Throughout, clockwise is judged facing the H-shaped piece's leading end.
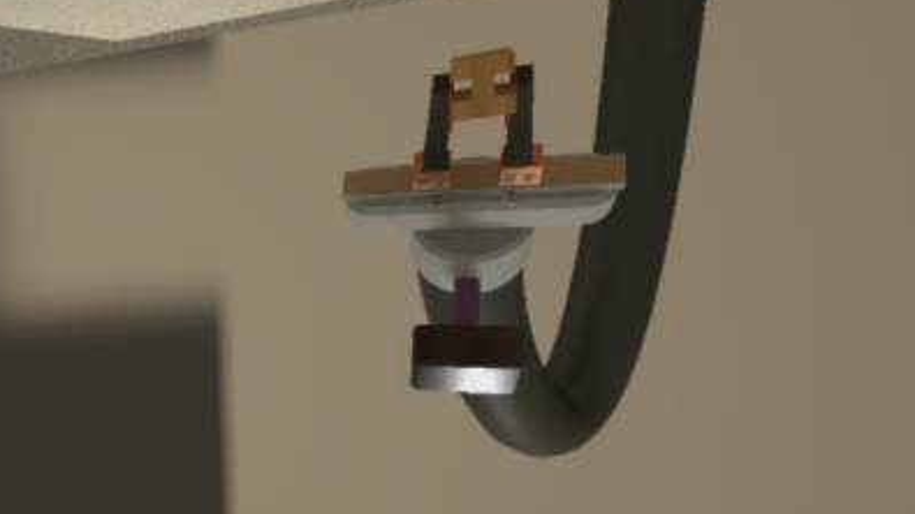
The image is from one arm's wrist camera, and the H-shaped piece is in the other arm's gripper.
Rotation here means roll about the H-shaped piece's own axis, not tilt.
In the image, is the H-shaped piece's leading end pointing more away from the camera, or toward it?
Toward
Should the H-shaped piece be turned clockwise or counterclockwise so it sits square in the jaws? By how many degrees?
Clockwise, 4°
